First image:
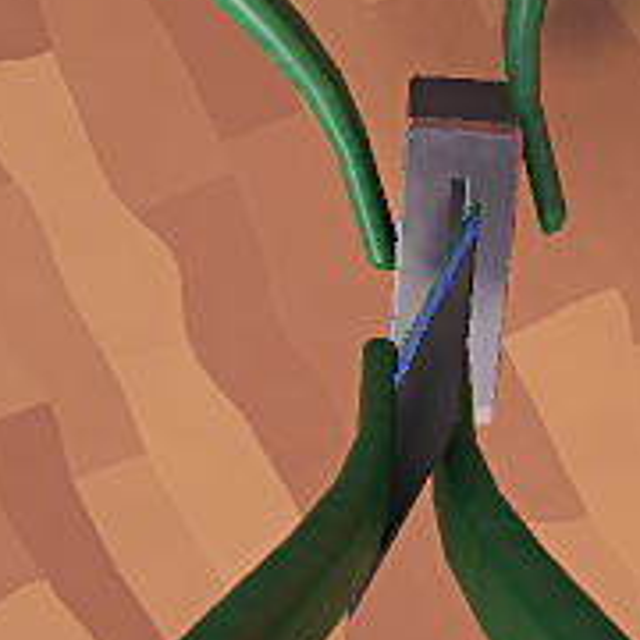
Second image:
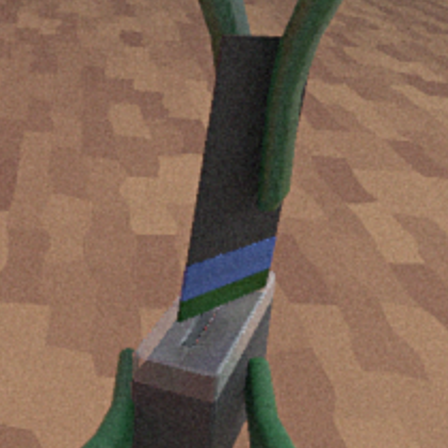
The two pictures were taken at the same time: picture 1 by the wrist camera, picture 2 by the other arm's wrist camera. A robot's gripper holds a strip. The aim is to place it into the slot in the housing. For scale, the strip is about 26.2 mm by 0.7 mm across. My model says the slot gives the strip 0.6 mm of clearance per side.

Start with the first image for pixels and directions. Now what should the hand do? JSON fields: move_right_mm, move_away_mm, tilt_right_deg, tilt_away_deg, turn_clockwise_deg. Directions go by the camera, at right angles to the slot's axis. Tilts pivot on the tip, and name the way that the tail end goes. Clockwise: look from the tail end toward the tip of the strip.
{"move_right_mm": 2.2, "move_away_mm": 0.0, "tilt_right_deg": 4, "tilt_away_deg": -5, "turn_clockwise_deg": -19}

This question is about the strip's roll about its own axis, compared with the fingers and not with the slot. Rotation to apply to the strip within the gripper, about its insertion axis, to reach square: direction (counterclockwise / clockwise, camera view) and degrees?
counterclockwise, 19°

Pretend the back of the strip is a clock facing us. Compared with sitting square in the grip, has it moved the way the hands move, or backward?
It has moved the way the hands move, 19°.

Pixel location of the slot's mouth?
x=451, y=283

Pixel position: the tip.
x=434, y=288

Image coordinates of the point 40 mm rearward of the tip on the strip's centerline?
x=406, y=487

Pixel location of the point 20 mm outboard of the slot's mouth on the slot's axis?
x=453, y=355

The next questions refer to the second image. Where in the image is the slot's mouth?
x=211, y=308

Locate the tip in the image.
x=224, y=303

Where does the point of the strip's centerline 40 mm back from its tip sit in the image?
x=266, y=70

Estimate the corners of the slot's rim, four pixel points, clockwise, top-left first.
x=228, y=275, x=237, y=277, x=191, y=346, x=180, y=344

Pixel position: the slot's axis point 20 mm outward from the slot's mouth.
x=220, y=202

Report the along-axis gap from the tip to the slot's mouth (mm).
1.5 mm

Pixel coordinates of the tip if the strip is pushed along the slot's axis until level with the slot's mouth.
x=223, y=310

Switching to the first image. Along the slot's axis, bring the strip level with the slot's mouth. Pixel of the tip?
x=434, y=283

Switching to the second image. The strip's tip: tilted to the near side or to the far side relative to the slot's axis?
Near side

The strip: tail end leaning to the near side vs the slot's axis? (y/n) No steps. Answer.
No
